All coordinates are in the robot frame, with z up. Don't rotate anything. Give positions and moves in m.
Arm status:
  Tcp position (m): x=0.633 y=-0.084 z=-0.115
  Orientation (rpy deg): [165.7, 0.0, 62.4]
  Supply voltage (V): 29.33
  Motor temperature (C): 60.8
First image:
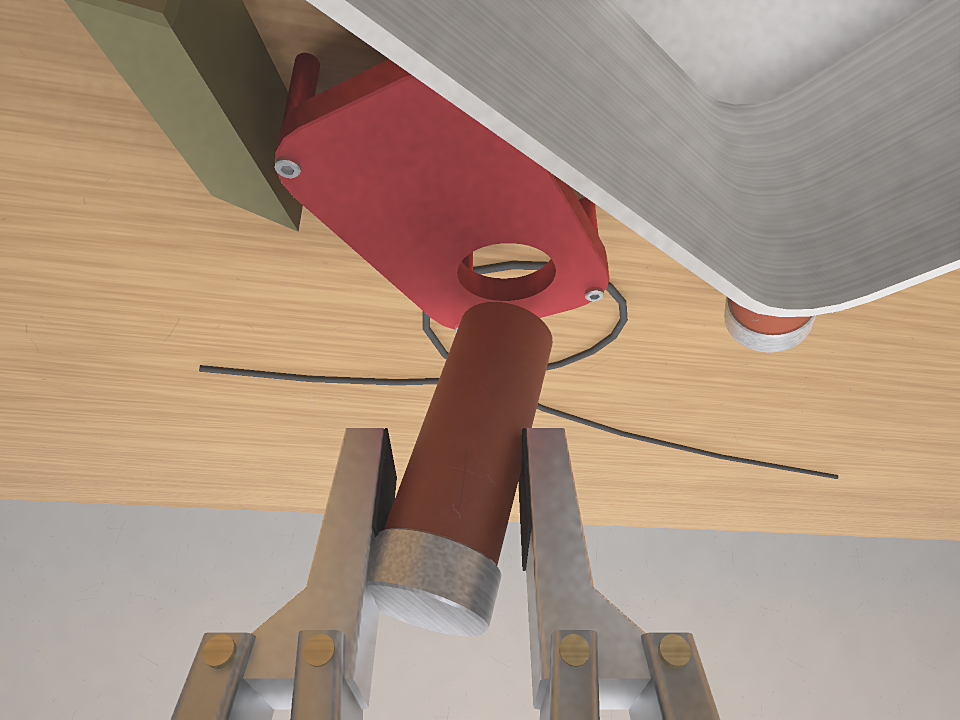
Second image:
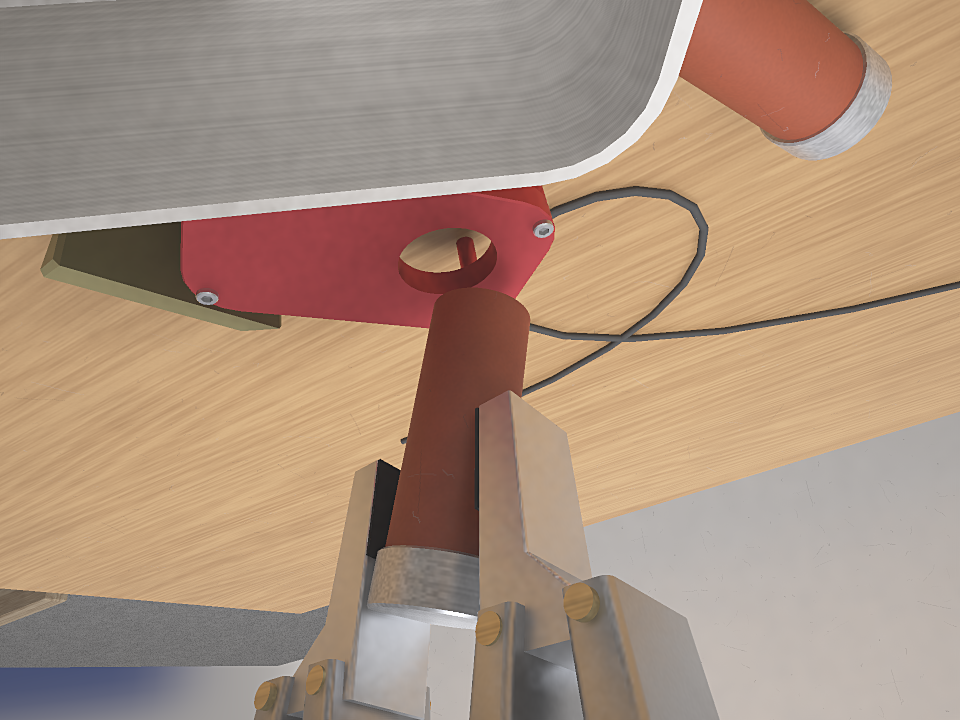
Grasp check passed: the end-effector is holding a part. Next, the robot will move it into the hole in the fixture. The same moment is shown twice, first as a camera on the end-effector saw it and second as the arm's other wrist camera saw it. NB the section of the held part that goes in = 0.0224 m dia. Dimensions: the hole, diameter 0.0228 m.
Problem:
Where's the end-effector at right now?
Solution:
x=0.633 y=-0.084 z=-0.115
